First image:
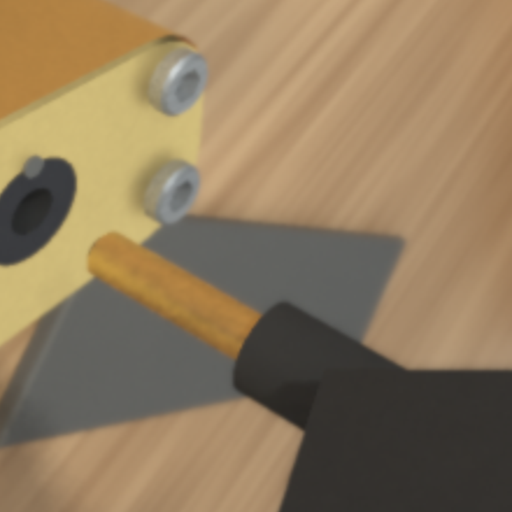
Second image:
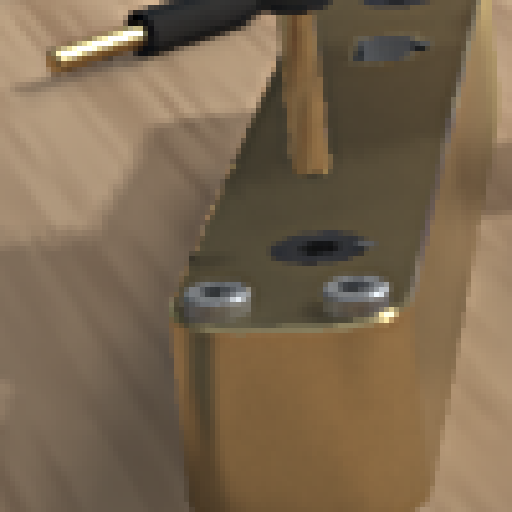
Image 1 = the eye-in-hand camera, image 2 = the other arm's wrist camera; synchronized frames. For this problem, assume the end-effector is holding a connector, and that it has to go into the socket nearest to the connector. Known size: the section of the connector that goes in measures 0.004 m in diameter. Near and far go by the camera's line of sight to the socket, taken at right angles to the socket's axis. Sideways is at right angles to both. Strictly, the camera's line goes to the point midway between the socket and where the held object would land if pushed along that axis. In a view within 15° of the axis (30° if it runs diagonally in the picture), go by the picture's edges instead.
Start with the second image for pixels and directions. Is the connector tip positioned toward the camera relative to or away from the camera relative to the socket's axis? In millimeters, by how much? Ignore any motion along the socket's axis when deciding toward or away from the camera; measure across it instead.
0 mm

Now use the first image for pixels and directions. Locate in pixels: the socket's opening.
[31, 211]

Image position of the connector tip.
[99, 249]

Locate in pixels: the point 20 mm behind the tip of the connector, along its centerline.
[283, 357]

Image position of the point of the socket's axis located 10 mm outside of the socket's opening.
[115, 259]

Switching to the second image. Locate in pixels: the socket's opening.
[318, 248]

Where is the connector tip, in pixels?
[311, 173]

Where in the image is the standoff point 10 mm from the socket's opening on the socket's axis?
[309, 156]

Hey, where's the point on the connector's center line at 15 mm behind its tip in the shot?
[297, 33]

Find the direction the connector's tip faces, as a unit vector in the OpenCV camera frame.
[0.11, 0.99, 0.12]

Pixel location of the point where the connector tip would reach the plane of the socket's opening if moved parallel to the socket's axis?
[319, 248]

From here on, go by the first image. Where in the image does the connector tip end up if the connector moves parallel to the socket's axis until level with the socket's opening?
[31, 210]
